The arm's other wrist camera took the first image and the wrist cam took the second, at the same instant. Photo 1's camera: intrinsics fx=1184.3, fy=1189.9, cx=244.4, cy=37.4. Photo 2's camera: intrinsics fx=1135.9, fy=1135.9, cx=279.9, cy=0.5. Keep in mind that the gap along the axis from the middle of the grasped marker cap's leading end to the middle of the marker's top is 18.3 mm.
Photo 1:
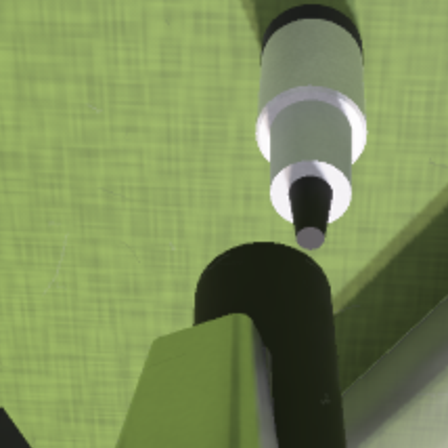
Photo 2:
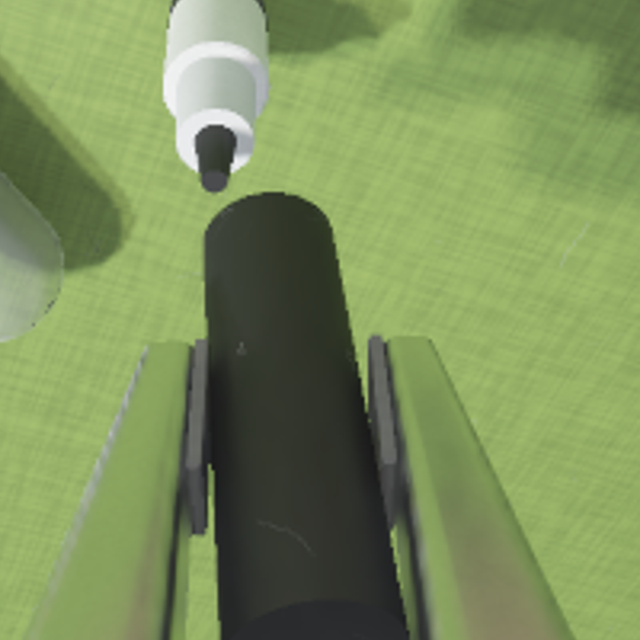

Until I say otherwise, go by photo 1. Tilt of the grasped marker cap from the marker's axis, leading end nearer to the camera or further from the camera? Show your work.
If it were straight, the grasped marker cap would be seen about 41° from end-on
It's seen about 37° from end-on
Its tail end leans 41 - 37 = 4° nearer to the camera, so its leading end points further from the camera
So: further

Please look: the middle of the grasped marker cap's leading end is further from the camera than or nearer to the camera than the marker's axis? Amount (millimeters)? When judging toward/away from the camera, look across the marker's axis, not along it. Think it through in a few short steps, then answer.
Photo 1: leading end at (263, 297), marker at (310, 238)
Photo 2: leading end at (268, 241), marker at (214, 181)
Let g be the gap along the axis, d the offset away from photo 1's camera, and s the offset to the right in photo 1
s ≈ -5.9 mm
In photo 1 it looks 7.1 mm out along the axis: 0.62 g + 0.78 d + 0.02 s = 7.1
In photo 2 it looks 7.4 mm out along the axis: 0.58 g - 0.27 d + 0.77 s = 7.4
Solving: g = 18.2 mm, d = -5.2 mm
So: nearer, 5.2 mm

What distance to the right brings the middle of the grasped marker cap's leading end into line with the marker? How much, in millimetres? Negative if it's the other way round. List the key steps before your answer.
Leading end at (263, 297), marker at (310, 238)
Gap along the axis ≈ 18.3 mm
Pushed straight on, it lands at (268, 205)
Its miss has a component of 42.8 px to the left
Scale that way ≈ 7.31 px/mm
Offset = 42.8 / 7.31 = 5.9 mm
So: 5.9

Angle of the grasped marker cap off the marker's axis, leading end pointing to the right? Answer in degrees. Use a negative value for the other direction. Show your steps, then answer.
Leading end at (263, 297)
10 mm back along its center line: (264, 351)
If it were straight, that would be at (259, 356)
The difference has a component of 4.2 px to the right
At about 8.7 px/mm, that's 4.2 / 8.7 = 0.5 mm
Its tail end leans asin(0.5 / 10) = 3° that way, so its leading end points to the left
So: -3

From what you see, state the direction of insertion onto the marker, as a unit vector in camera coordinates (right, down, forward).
[0.05, -0.49, 0.87]

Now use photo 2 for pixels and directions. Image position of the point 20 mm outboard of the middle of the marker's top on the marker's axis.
(212, 273)

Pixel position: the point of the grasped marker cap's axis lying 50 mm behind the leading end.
(312, 624)

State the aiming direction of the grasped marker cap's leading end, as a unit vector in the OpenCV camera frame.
[-0.09, -0.50, 0.86]

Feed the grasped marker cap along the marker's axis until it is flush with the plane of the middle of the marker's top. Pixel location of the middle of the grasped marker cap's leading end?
(264, 160)
